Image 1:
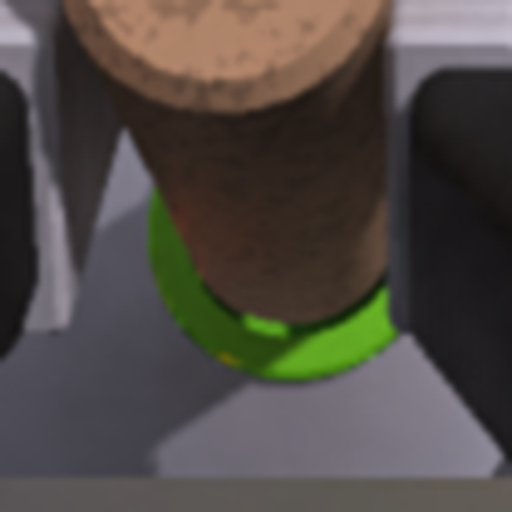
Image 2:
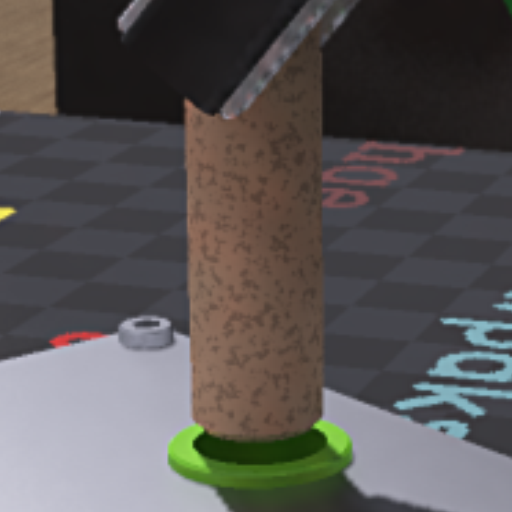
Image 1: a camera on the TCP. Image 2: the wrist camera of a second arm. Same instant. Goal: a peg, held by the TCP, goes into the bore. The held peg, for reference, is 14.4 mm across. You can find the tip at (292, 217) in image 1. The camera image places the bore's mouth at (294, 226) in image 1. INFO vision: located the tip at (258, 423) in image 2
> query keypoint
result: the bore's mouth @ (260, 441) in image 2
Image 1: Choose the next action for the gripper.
It's lined up and straight, so guide it straight in.
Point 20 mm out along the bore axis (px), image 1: (279, 168)
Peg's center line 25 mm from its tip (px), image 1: (272, 141)
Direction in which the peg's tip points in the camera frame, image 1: [-0.02, 0.33, 0.94]
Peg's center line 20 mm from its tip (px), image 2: (255, 249)
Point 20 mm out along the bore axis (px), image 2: (257, 268)
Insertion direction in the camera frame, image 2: [-0.04, 0.96, 0.28]
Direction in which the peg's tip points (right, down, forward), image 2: [-0.05, 0.96, 0.28]
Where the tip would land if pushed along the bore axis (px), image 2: (258, 442)
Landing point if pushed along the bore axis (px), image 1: (293, 223)
